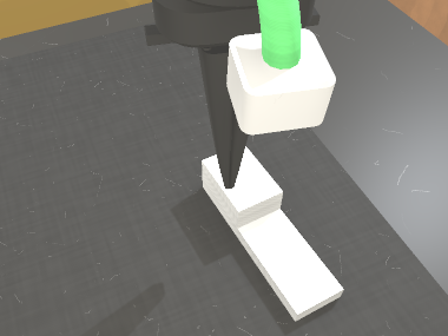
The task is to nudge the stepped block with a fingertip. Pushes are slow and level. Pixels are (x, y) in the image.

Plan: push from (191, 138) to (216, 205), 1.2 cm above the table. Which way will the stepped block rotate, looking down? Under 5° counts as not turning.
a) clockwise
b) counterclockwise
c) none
b
